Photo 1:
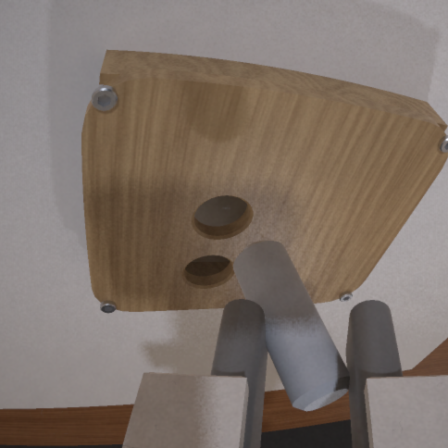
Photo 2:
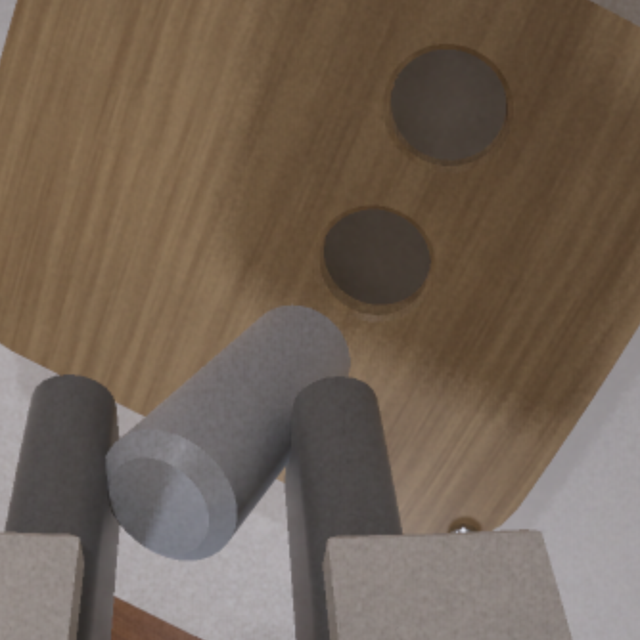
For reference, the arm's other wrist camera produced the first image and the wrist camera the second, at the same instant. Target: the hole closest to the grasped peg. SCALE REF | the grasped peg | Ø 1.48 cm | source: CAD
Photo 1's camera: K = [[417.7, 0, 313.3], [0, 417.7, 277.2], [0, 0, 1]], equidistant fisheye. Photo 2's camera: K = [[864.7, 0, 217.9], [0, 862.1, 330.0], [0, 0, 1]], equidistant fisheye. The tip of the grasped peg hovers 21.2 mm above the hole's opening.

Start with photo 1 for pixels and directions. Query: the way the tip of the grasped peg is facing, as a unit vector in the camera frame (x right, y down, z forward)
[-0.42, -0.79, 0.46]
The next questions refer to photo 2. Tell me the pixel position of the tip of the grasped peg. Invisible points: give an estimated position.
[302, 352]
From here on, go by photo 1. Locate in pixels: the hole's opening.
[222, 218]
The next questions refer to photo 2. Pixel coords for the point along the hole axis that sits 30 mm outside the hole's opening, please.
[348, 345]
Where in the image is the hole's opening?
[374, 265]
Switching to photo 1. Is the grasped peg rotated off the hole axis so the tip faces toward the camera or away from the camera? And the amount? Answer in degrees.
Toward, 3.6 degrees
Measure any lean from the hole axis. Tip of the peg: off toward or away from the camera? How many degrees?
Toward, 3.6°
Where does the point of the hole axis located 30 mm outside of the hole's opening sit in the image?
[240, 299]
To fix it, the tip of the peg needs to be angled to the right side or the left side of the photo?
It needs to be angled to the right side.
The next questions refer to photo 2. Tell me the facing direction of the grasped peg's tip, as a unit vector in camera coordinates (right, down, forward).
[0.40, -0.33, 0.85]
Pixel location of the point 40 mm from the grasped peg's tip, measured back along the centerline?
[171, 493]
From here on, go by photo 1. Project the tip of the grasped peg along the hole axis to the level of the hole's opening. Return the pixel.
[242, 199]
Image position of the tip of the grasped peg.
[257, 253]
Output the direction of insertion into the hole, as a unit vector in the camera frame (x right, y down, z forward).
[-0.28, -0.80, 0.54]
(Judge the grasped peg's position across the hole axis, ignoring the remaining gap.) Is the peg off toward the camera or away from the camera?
toward the camera
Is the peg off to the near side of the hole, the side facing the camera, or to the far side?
near
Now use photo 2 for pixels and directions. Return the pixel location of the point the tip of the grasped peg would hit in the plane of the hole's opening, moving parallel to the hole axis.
[327, 295]
